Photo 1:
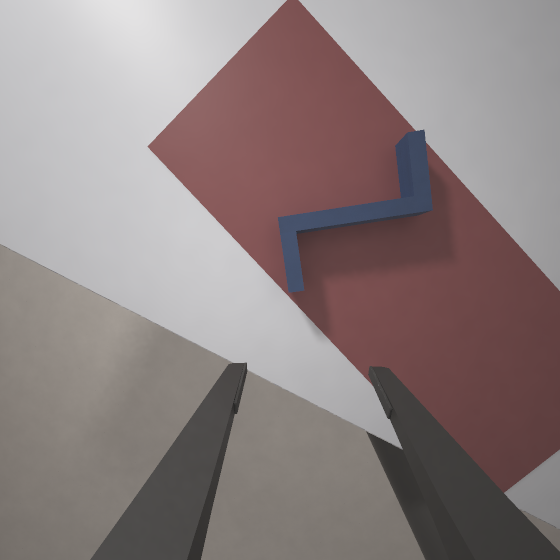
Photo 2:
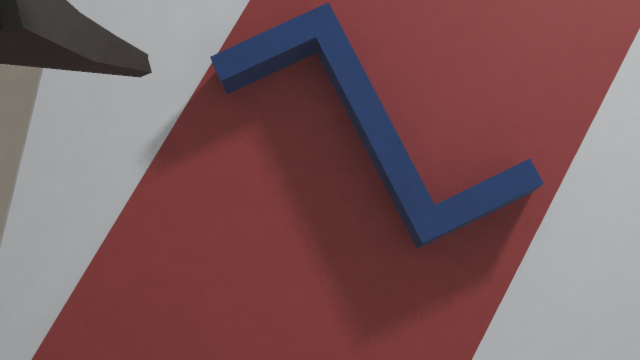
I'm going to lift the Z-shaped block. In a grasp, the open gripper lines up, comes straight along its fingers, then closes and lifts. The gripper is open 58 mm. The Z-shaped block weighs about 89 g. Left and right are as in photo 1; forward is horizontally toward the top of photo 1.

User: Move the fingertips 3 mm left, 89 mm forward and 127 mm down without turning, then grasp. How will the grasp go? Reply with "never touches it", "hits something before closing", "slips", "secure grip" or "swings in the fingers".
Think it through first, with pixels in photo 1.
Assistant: Open fingertips: [265, 223] and [325, 223]
Their height above the table: 17 mm
Way in: a finger hits the Z-shaped block at [326, 226].
Answer: hits something before closing
